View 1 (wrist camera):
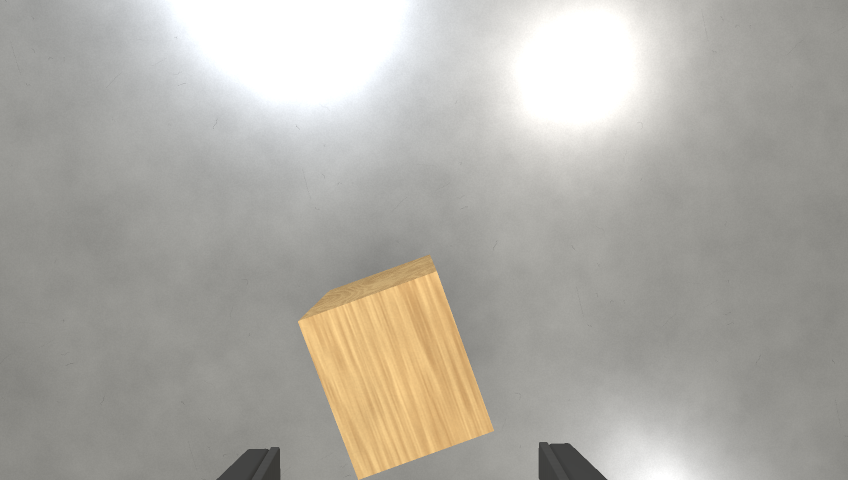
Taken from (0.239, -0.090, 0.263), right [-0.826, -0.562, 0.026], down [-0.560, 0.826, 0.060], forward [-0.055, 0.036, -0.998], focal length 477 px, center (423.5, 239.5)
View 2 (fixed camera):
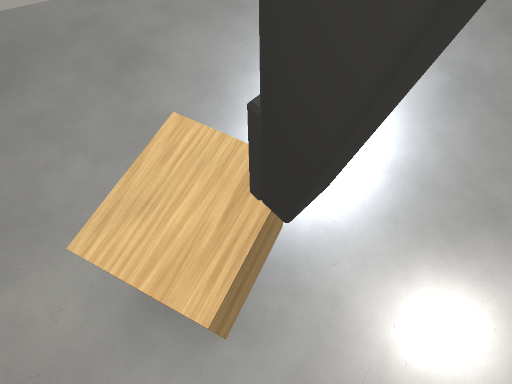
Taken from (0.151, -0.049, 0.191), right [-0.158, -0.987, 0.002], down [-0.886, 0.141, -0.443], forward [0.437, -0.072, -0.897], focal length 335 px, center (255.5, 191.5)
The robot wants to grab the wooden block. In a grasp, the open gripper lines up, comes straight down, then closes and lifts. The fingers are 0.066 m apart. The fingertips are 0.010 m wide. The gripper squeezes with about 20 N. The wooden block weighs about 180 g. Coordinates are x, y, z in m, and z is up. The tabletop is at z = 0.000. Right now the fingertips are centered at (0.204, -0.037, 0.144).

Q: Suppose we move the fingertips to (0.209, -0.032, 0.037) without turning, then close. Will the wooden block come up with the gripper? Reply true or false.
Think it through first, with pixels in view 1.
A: Open fingertips: (325, 348) and (463, 346)
Their height above the table: 0.037 m
Way in: a finger hits the wooden block at (474, 382).
Answer: false
